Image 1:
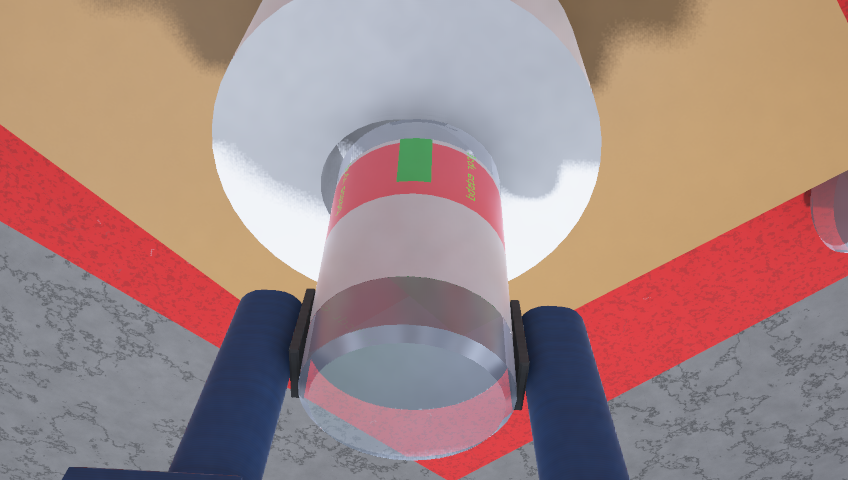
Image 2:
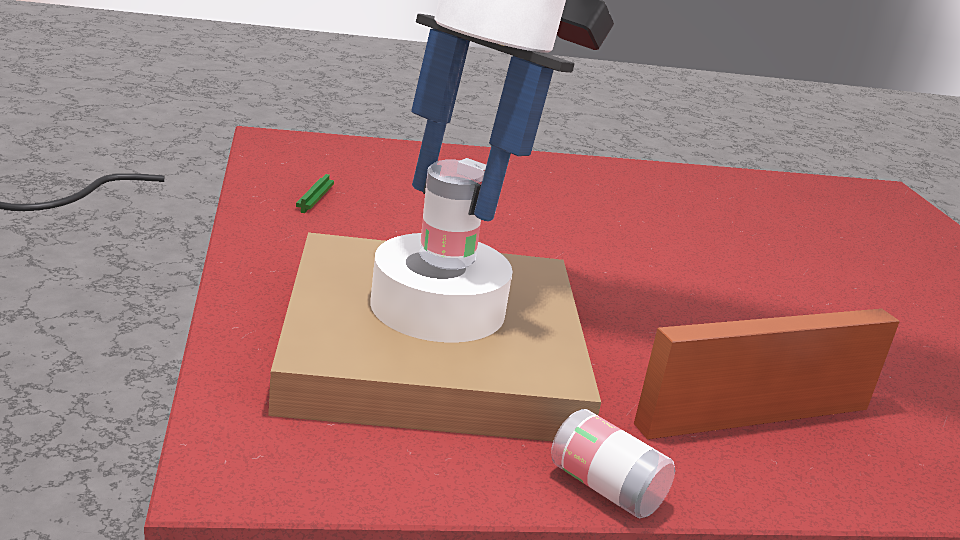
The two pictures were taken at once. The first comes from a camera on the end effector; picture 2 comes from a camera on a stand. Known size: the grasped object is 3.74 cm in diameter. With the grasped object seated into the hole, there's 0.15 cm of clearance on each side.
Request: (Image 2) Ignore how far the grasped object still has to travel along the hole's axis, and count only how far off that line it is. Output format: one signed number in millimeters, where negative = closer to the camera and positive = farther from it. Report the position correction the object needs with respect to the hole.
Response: -3
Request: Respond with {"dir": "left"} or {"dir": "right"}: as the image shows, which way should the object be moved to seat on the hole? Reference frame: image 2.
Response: {"dir": "left"}
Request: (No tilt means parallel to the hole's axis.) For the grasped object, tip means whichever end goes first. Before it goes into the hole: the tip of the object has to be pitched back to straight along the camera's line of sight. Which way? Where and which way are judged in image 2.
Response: Toward the lens
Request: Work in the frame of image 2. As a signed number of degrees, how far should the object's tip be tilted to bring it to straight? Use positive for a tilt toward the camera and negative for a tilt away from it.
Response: +2°
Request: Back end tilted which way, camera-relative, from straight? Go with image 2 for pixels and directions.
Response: Toward the camera.
